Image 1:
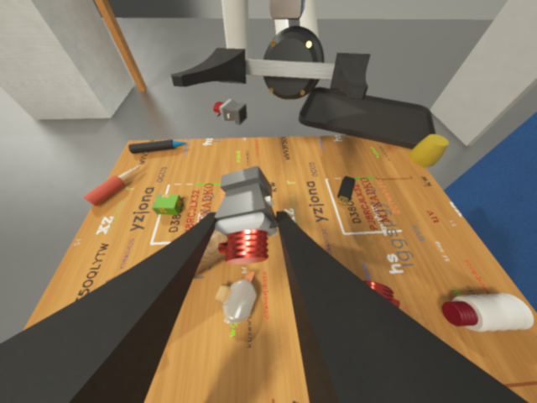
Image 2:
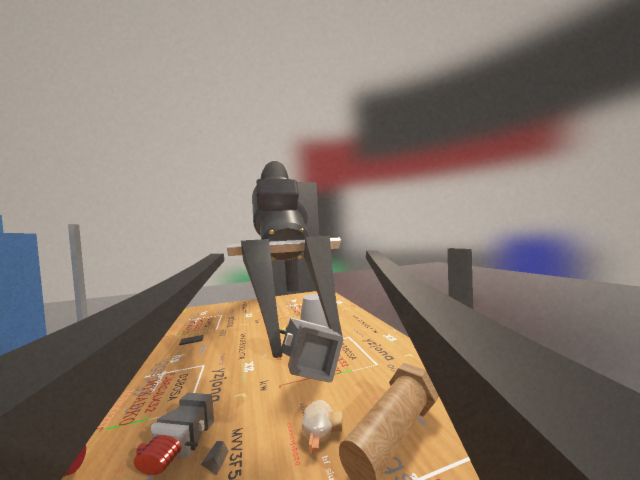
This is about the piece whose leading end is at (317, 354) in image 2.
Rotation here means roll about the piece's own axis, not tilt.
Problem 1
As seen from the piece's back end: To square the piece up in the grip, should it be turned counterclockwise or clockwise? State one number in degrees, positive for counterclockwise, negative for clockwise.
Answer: -22
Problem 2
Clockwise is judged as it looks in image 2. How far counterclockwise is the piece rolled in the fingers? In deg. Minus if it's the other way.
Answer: -22
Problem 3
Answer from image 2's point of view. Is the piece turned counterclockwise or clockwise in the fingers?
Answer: clockwise
